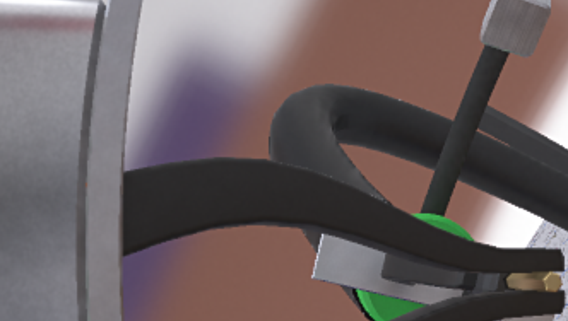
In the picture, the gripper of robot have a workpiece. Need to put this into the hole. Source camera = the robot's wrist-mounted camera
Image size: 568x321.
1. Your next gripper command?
It's lined up and straight, so push it straight in.
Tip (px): (514, 281)
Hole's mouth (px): (512, 281)
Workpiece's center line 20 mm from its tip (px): (538, 281)
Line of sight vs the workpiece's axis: 15.9 degrees
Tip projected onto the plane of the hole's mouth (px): (512, 281)
